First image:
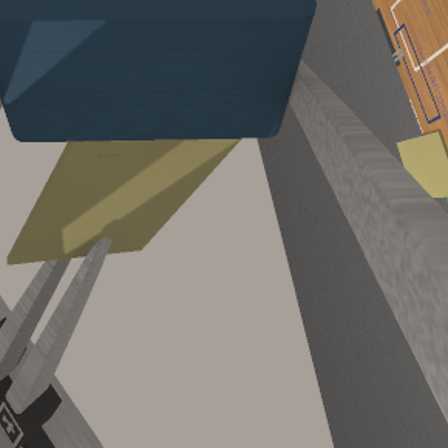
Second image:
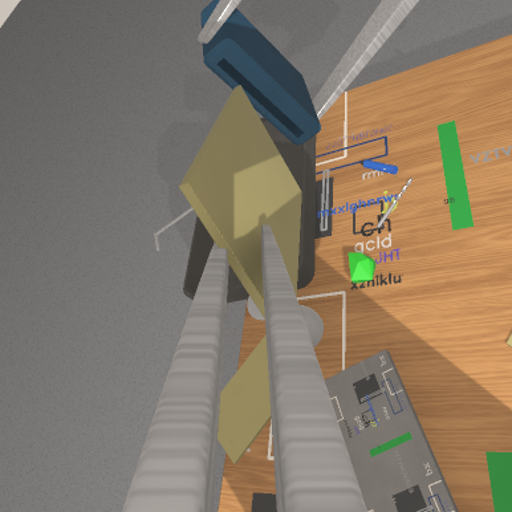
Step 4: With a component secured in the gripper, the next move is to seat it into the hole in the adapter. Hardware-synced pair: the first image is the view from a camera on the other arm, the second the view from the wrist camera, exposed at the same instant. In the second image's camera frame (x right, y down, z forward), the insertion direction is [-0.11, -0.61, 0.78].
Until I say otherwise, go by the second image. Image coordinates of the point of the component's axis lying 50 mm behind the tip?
[255, 199]

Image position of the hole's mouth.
[263, 100]

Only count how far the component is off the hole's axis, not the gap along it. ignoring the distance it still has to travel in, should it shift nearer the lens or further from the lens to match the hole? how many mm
nearer the lens, 6 mm

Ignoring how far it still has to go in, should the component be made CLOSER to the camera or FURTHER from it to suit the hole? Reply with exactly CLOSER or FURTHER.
CLOSER

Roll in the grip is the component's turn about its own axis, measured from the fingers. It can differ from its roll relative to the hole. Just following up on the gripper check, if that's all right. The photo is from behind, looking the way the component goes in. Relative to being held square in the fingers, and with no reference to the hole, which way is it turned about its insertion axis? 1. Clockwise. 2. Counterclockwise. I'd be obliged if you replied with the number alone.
2

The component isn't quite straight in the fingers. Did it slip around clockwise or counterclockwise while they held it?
It slipped around counterclockwise, 30 degrees.

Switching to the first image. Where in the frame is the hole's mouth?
[144, 110]

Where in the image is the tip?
[162, 136]

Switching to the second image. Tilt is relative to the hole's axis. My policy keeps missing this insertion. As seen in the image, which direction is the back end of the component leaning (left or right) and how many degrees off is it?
Left, 9 degrees

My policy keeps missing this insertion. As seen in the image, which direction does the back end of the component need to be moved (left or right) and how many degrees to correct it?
Right, 9 degrees

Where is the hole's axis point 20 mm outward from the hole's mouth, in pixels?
[269, 128]

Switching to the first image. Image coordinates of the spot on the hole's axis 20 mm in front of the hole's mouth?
[145, 150]

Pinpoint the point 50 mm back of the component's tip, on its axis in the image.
[107, 212]

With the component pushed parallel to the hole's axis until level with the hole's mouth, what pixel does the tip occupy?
[163, 95]

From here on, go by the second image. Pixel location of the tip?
[269, 141]

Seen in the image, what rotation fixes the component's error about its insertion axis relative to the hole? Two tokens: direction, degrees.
anticlockwise 12

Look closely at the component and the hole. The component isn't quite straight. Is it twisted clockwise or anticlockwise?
clockwise

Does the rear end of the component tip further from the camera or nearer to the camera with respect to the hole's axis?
Nearer

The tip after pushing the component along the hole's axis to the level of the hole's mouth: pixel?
[263, 113]

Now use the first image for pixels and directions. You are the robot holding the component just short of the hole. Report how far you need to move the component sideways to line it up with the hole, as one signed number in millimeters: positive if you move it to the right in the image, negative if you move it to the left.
-5 mm

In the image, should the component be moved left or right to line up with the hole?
Left
